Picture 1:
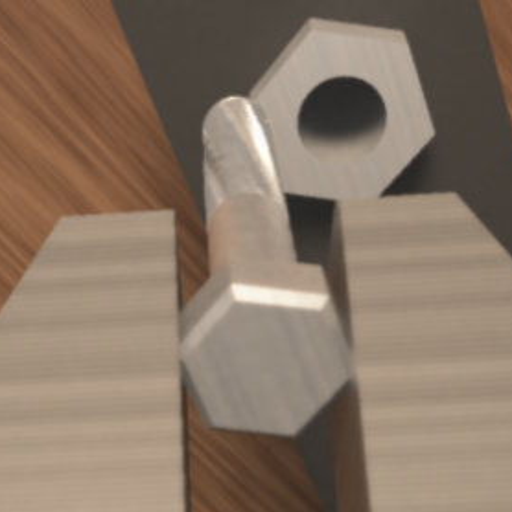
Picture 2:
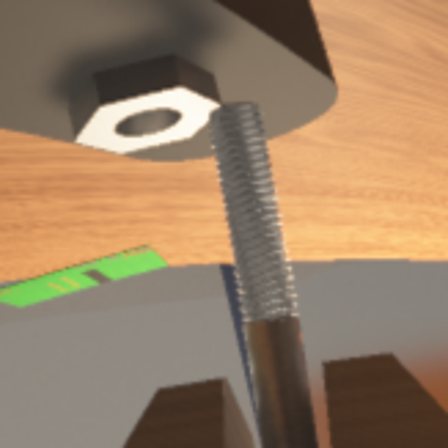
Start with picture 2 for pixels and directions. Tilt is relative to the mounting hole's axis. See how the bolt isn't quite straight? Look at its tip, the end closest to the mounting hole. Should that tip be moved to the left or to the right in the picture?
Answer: Left

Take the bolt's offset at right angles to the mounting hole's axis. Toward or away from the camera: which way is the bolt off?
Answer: Toward the camera

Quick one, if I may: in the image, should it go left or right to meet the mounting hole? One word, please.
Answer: left

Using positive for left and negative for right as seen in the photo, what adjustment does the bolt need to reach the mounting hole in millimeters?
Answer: +7.6 mm

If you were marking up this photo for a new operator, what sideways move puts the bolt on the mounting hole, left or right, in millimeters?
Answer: Left, 7.6 mm
